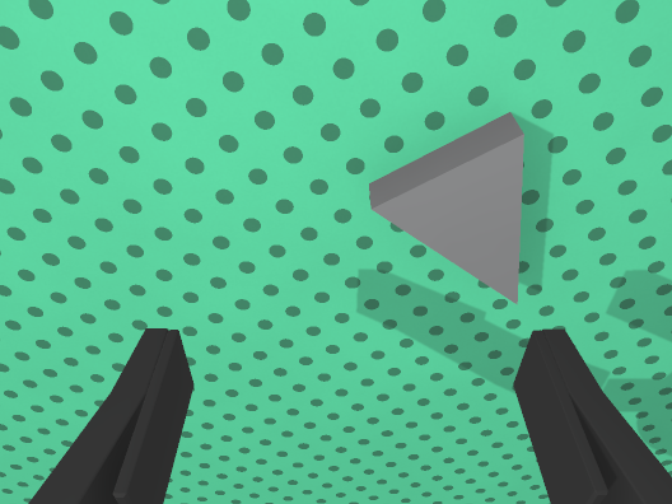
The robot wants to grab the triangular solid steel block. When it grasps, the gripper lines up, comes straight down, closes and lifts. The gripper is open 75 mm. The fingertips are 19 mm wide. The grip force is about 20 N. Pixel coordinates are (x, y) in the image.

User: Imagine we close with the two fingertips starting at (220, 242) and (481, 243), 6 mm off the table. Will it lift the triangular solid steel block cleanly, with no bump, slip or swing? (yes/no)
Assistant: no
